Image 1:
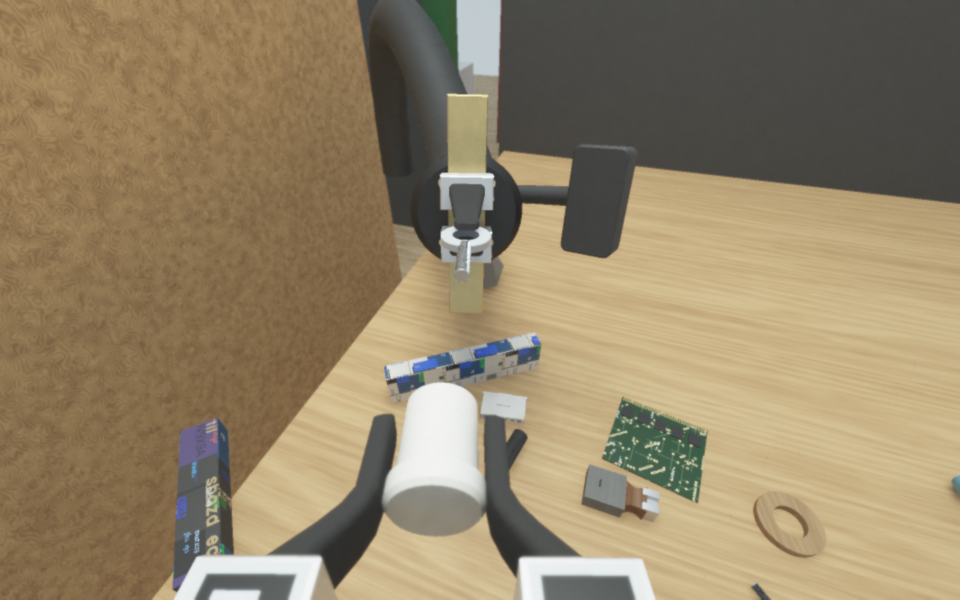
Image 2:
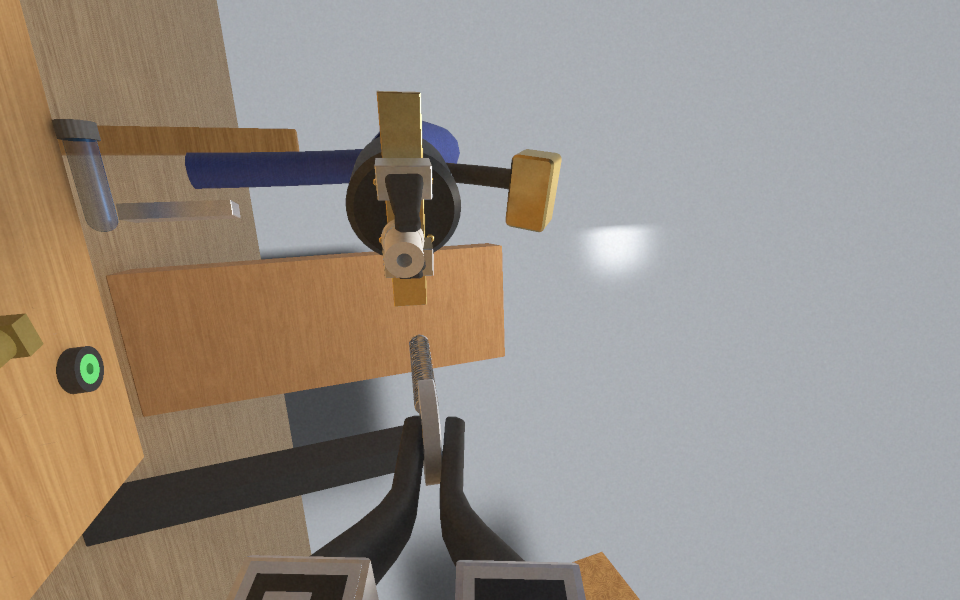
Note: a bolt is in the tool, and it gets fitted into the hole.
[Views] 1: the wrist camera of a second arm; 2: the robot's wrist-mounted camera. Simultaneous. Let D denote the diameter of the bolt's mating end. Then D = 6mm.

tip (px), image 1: (461, 275)
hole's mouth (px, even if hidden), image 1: (442, 408)
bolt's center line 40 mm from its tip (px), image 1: (466, 233)
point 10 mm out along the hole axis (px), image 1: (444, 380)
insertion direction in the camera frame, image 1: [0.00, 0.55, -0.84]
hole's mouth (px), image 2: (404, 260)
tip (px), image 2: (418, 342)
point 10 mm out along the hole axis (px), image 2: (405, 270)
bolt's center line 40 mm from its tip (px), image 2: (431, 449)
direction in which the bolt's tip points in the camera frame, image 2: [-0.19, -0.50, 0.84]
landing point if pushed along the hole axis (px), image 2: (409, 253)
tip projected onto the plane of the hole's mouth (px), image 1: (456, 401)

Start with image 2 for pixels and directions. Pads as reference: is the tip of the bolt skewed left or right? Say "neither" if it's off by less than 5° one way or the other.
left

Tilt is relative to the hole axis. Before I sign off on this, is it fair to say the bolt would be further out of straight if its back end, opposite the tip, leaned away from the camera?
No

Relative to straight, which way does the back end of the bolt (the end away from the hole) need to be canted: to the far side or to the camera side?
Far side

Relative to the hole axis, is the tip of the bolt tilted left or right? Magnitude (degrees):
left, 1°

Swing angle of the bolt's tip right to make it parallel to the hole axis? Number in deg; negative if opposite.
1

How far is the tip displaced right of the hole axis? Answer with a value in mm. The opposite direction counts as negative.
2.5

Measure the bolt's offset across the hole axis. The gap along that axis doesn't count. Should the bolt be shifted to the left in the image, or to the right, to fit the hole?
It should be shifted to the left.

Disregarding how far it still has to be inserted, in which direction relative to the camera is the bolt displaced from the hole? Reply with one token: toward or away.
toward
